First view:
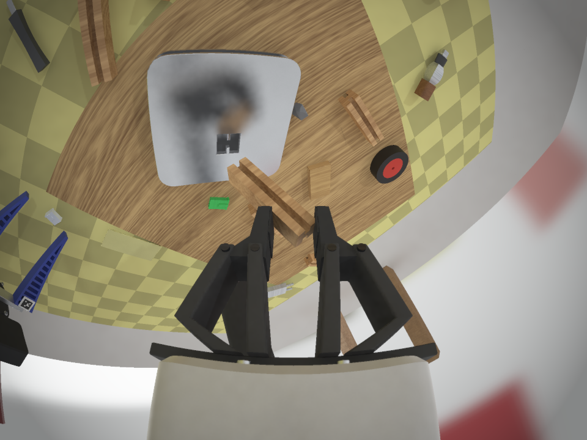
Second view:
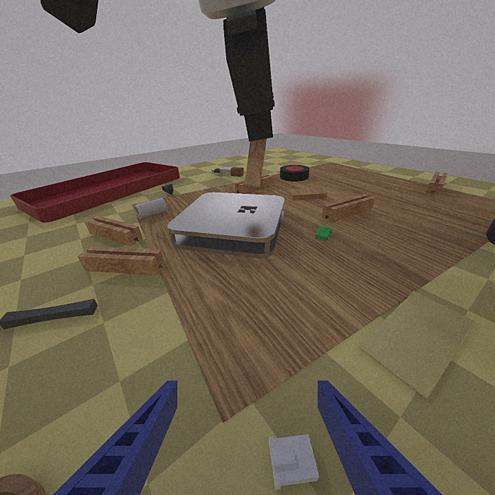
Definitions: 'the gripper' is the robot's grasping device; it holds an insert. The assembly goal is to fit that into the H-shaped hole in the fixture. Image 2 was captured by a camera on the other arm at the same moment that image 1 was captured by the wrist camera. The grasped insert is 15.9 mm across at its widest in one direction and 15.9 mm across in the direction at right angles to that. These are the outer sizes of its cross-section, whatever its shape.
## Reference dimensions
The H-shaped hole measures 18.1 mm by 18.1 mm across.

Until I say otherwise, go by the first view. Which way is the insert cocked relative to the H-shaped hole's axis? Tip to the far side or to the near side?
near side
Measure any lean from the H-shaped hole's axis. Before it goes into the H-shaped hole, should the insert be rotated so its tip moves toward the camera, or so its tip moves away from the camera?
It should be rotated so its tip moves away from the camera.
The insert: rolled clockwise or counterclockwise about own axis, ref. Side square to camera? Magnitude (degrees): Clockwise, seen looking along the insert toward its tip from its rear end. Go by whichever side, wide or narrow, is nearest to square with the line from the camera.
26 deg clockwise
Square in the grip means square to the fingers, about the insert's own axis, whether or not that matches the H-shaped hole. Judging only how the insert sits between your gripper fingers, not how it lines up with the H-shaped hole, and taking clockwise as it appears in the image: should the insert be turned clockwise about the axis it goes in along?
No
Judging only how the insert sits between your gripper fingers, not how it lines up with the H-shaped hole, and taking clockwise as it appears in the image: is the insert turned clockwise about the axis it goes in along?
Yes
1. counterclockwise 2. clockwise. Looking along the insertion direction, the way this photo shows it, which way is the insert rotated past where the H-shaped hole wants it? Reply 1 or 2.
1
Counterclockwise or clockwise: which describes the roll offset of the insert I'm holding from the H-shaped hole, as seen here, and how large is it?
Counterclockwise, 12°.
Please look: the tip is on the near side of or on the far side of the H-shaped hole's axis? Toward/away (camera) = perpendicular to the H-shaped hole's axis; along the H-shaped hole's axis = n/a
far side
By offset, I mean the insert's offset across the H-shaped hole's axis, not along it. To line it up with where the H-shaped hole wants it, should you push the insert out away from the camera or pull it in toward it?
Pull in
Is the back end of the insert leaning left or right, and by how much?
Right, 23°
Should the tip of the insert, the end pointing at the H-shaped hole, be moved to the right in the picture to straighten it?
Yes
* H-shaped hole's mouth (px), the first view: (228, 144)
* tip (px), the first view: (237, 169)
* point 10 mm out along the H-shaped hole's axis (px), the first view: (230, 151)
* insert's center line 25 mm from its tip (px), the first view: (259, 190)
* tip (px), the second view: (252, 185)
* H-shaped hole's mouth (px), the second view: (247, 209)
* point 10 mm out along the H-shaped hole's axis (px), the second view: (247, 200)
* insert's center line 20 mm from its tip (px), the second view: (255, 165)
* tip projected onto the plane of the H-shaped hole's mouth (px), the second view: (253, 208)
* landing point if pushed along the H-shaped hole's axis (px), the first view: (231, 150)
